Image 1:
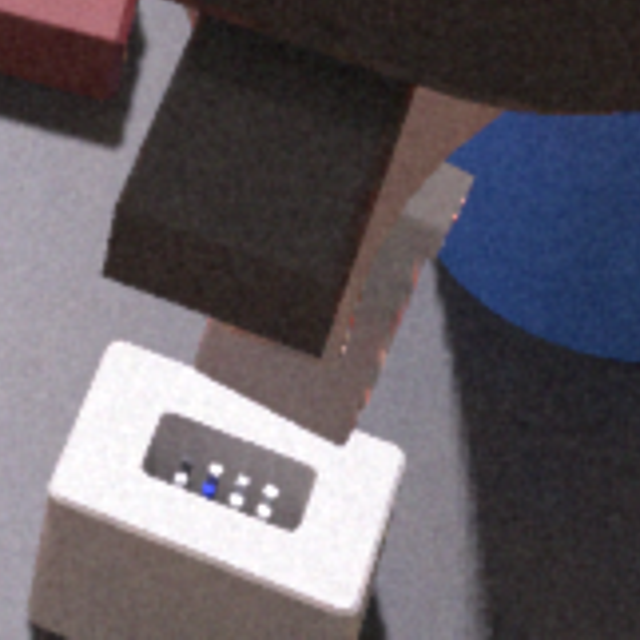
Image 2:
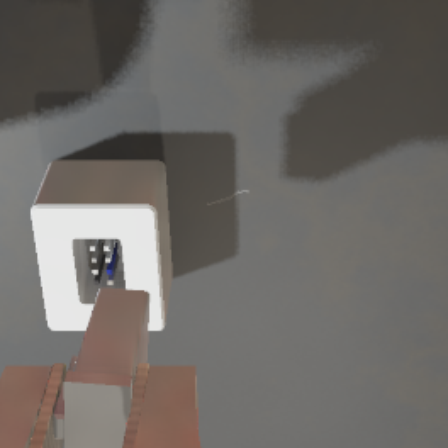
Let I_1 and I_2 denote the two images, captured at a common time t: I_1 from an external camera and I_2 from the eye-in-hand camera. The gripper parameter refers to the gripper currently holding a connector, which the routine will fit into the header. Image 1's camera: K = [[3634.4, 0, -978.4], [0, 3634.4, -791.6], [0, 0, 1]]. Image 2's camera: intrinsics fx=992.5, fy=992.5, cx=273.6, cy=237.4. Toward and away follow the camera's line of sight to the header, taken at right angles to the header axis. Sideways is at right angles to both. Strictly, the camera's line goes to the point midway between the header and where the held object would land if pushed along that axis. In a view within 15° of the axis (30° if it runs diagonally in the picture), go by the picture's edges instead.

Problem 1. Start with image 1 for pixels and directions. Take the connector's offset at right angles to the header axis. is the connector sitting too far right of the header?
yes
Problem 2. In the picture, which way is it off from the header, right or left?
right
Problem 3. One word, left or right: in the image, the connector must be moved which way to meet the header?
left
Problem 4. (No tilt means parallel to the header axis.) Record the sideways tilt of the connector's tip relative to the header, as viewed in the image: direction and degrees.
Left, 5°
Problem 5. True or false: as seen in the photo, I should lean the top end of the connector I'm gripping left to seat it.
True
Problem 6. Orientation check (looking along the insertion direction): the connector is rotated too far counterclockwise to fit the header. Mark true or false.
False
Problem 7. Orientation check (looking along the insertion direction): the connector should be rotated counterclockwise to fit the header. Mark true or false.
True
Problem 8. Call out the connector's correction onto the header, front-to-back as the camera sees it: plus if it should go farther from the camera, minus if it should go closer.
+5.8 mm
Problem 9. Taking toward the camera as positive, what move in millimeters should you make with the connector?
-5.8 mm
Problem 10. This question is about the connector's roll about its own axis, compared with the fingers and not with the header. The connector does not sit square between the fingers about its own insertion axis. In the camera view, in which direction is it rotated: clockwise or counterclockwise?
Clockwise
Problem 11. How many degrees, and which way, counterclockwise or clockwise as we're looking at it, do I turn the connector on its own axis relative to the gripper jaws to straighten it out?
5 degrees counterclockwise
